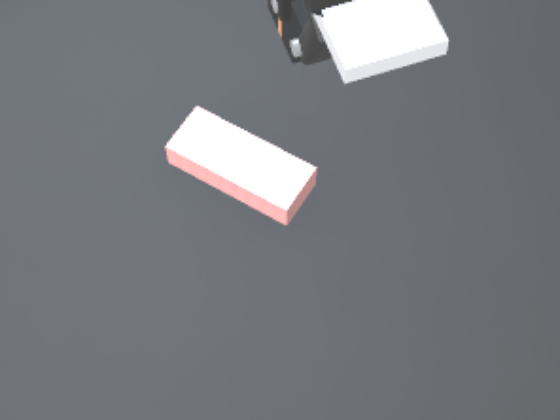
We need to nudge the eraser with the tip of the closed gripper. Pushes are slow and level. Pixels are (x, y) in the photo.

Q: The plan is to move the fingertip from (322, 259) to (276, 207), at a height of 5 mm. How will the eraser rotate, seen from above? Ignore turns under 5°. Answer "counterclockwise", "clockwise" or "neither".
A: neither
